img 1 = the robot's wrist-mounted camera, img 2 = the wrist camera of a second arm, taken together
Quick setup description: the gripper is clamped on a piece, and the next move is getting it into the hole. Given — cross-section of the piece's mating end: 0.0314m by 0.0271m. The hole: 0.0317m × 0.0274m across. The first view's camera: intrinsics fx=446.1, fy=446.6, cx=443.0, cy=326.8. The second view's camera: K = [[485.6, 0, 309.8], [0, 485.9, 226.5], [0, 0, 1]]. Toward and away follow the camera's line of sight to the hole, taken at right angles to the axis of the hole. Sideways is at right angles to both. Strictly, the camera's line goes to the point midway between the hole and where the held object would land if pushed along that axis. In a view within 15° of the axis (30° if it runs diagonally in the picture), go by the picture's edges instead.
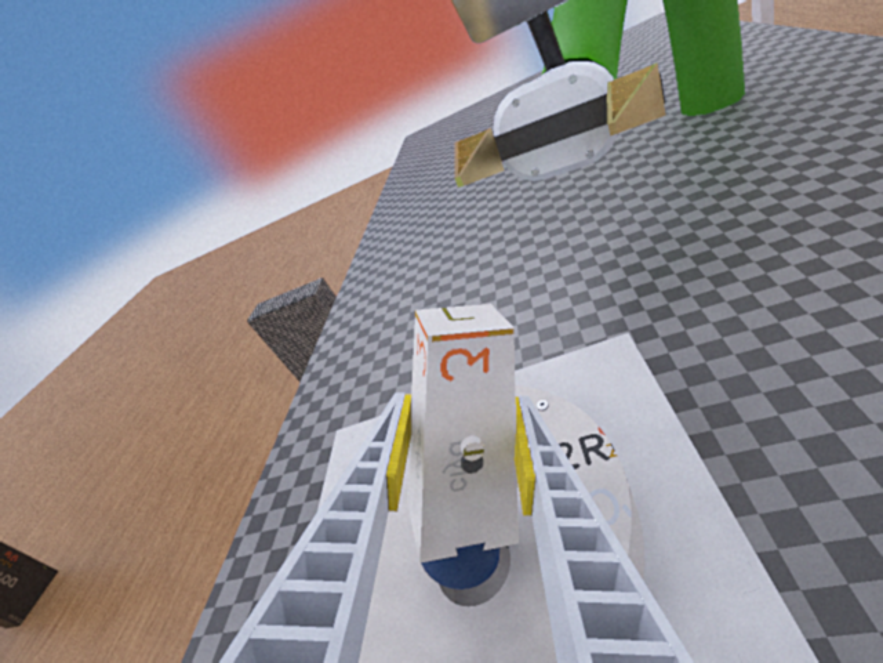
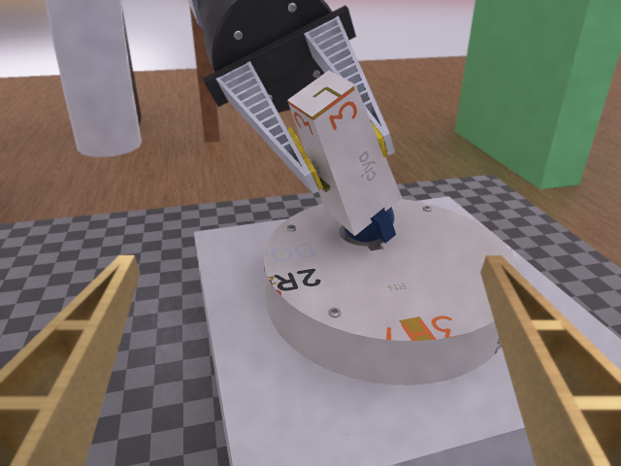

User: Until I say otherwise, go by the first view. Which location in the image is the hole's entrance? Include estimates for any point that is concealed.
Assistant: (472, 562)
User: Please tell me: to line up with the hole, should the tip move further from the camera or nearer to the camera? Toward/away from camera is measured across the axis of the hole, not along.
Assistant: Nearer
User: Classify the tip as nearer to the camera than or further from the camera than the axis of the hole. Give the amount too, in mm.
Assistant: Further, 2 mm
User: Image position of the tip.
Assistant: (459, 554)
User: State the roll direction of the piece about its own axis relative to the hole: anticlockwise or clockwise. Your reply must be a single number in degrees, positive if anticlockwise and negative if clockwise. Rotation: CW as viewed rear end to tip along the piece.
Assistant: 15
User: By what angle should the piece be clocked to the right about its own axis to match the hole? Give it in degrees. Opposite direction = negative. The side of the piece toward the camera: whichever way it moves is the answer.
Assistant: -15
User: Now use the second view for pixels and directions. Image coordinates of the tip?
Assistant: (369, 222)
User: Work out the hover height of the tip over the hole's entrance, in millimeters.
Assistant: 6 mm
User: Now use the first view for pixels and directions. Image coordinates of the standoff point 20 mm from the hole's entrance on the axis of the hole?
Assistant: (449, 534)
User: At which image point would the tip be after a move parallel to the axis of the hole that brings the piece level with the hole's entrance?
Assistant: (466, 562)
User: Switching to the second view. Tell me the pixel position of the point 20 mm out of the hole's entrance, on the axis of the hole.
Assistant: (366, 199)
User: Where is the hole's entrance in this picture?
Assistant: (364, 232)
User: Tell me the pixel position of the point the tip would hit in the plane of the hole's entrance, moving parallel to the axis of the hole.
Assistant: (368, 232)
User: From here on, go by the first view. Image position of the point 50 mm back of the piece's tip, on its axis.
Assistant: (460, 430)
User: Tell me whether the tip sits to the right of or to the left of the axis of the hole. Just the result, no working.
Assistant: Left
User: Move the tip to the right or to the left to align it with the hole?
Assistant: Right
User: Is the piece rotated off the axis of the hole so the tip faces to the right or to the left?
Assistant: Left
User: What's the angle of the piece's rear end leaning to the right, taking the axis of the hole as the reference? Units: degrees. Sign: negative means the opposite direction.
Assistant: 27
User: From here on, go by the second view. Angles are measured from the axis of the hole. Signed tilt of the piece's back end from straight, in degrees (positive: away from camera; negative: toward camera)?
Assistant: -23°
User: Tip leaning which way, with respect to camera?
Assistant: Away from the camera.
